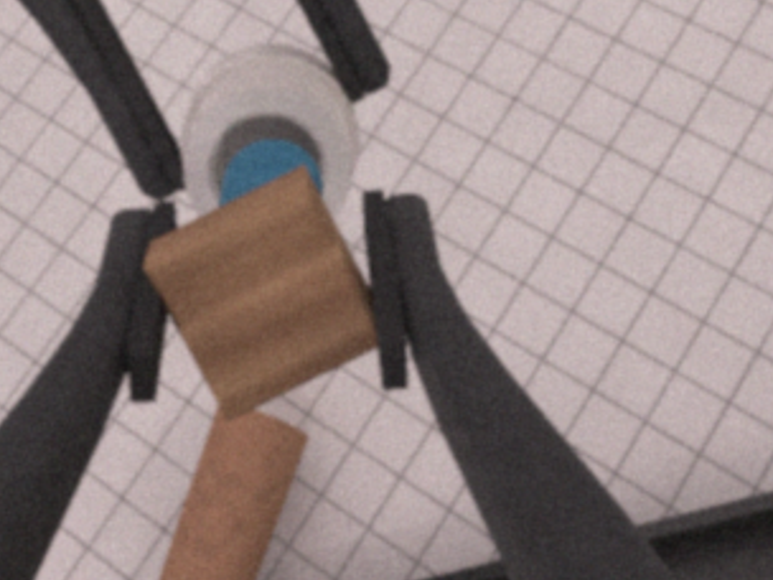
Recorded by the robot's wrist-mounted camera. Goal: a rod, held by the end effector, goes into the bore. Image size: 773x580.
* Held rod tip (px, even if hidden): (272, 185)
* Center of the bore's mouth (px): (268, 170)
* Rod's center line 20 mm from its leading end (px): (270, 232)
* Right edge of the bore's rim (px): (322, 170)
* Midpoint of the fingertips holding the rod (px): (270, 216)
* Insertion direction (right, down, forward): [0.01, -0.12, 0.99]
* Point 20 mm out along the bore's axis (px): (265, 214)
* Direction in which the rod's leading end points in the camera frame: [0.01, -0.12, 0.99]
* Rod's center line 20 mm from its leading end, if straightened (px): (270, 232)
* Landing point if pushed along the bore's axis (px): (273, 173)
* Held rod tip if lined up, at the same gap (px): (267, 183)
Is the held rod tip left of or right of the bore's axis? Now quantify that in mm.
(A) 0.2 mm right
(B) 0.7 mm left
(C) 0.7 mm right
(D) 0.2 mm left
C
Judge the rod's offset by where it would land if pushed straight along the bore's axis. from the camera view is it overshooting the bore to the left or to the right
to the right
